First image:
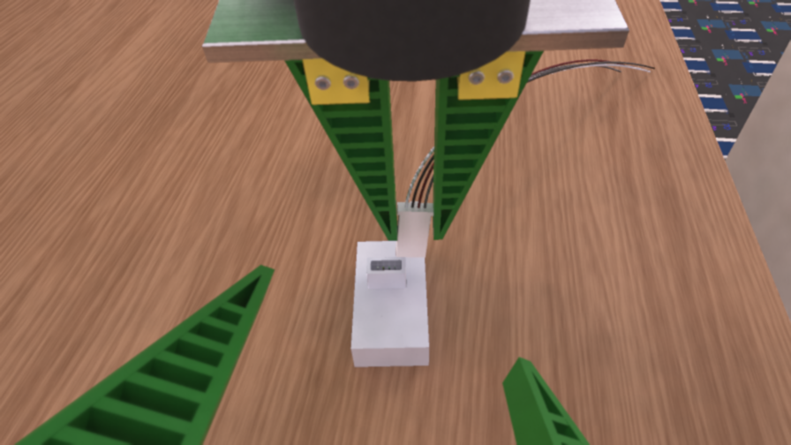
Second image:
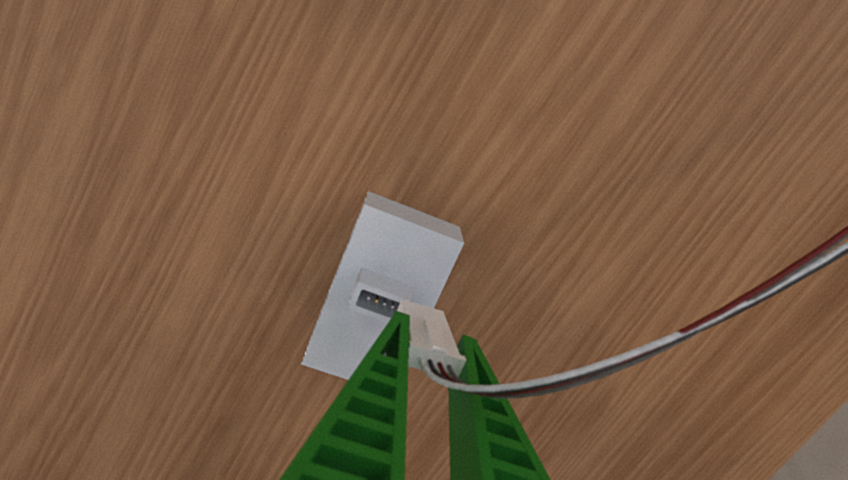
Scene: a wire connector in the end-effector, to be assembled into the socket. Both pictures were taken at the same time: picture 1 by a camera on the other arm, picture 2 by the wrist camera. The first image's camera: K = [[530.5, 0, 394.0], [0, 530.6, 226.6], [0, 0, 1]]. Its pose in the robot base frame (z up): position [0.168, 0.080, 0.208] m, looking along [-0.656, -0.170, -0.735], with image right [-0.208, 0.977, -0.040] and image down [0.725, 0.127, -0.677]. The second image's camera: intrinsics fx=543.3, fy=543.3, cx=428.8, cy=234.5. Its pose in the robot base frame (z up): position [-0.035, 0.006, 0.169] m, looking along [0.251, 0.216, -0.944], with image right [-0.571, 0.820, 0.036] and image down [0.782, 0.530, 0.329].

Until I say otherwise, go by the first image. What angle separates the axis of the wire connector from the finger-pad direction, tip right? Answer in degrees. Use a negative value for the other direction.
-5
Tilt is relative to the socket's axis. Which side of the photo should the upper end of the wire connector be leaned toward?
The left.
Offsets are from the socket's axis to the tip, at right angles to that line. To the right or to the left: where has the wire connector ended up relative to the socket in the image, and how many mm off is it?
To the right, 10.9 mm
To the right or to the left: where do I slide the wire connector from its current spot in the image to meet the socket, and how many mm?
To the left, 10.9 mm
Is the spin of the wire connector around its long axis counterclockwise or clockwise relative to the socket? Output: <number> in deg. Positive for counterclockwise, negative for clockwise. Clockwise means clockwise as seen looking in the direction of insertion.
1
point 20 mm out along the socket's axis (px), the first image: [383, 234]
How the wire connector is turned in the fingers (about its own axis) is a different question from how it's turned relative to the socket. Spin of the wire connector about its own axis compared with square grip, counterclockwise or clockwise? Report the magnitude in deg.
counterclockwise, 1°
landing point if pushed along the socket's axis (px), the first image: [410, 258]
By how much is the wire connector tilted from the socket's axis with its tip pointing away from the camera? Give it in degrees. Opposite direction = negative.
-3
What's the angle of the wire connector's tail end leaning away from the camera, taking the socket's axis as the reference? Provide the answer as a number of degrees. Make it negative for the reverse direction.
3
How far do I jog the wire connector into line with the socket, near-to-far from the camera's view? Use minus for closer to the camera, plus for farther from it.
-3.2 mm
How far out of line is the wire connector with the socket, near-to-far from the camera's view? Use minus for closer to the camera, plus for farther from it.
+3.2 mm
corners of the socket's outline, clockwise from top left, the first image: [370, 260], [401, 259], [401, 269], [370, 270]
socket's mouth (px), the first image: [386, 265]
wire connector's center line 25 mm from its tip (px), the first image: [415, 211]
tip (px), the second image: [419, 312]
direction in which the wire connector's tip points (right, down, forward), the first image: [-0.06, 0.72, 0.69]
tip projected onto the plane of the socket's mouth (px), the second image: [419, 307]
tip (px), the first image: [410, 253]
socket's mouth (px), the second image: [380, 305]
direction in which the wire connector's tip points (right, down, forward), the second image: [-0.15, -0.31, 0.94]
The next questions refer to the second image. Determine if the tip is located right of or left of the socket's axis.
right
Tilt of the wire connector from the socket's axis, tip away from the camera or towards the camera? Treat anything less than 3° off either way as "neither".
neither
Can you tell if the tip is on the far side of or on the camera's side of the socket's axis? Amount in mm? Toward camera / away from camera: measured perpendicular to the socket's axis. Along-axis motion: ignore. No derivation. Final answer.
far side, 0.3 mm
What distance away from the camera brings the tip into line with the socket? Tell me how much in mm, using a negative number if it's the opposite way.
-0.3
